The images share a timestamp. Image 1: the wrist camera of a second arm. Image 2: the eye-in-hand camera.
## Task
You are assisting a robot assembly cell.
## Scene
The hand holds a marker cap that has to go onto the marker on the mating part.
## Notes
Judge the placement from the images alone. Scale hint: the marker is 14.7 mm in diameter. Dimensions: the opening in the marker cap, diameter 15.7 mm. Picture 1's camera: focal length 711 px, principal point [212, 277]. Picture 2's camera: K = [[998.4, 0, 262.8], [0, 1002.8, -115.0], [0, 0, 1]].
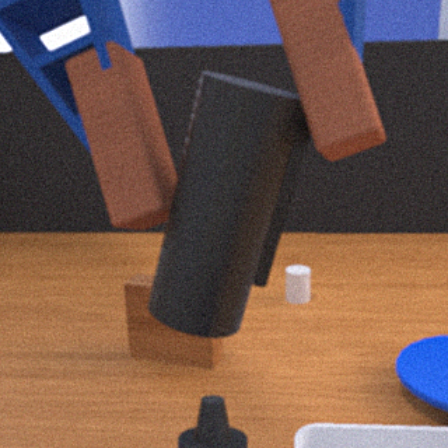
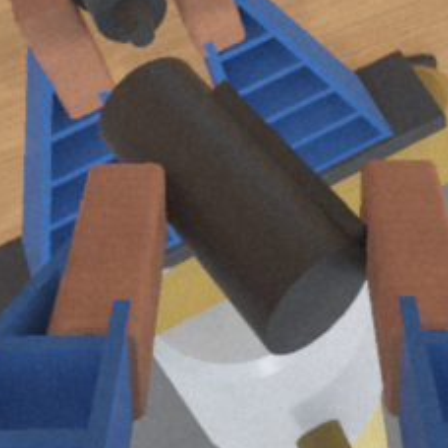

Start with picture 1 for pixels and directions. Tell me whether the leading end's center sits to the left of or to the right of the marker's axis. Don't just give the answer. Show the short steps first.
Leading end at [193, 316], marker at [212, 399]
Gap along the axis ≈ 15.7 mm
Pushed straight on, it lands at [194, 398]
Its miss has a component of 18.6 px left
Scale that way ≈ 5.32 px/mm
Offset = 18.6 / 5.32 = 3.5 mm
=> left
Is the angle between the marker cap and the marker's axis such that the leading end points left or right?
left
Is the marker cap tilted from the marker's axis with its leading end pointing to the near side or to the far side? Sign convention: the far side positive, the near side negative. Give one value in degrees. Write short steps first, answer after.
If it were straight, the marker cap would be seen about 77° from end-on
It's seen about 68° from end-on
Its rear end leans 77 - 68 = 9° to the near side, so its leading end points to the far side
=> 9
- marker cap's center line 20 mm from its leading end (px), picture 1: [220, 214]
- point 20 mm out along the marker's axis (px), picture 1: [212, 294]
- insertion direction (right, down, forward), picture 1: [0.00, 0.98, 0.18]
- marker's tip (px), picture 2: [142, 37]
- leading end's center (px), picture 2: [147, 102]
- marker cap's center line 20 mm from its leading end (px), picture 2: [219, 186]
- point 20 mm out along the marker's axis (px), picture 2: [175, 111]
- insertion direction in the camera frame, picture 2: [-0.36, -0.45, 0.82]
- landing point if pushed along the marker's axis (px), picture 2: [123, 44]
